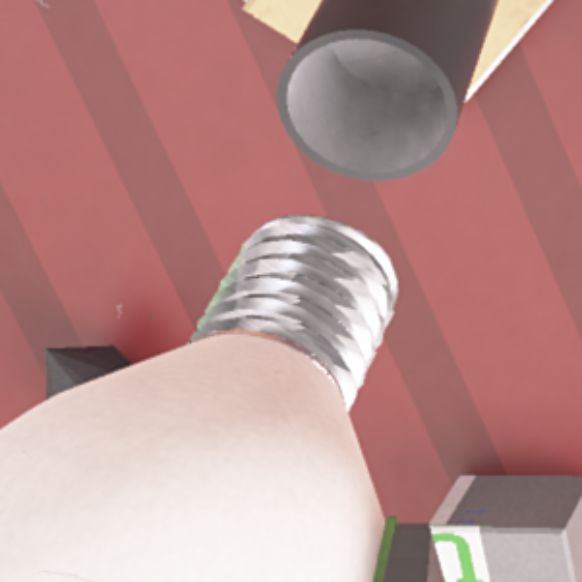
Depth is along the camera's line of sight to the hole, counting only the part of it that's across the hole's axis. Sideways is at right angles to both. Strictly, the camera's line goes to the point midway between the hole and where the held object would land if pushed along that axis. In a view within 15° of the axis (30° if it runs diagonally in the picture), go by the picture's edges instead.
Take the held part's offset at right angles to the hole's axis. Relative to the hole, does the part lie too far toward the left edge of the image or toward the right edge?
It lies too far toward the right edge.
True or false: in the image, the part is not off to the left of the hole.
True
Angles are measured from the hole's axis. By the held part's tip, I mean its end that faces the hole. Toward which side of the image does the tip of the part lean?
Right
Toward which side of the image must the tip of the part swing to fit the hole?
Left
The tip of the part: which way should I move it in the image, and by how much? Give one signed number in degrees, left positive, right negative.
3°
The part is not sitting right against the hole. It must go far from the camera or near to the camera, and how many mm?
Near to the camera, by 5.3 mm.
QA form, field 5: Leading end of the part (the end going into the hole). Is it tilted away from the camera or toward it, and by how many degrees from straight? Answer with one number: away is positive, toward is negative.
-7°
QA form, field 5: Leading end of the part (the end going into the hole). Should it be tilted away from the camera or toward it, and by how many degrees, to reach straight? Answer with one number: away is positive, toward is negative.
7°
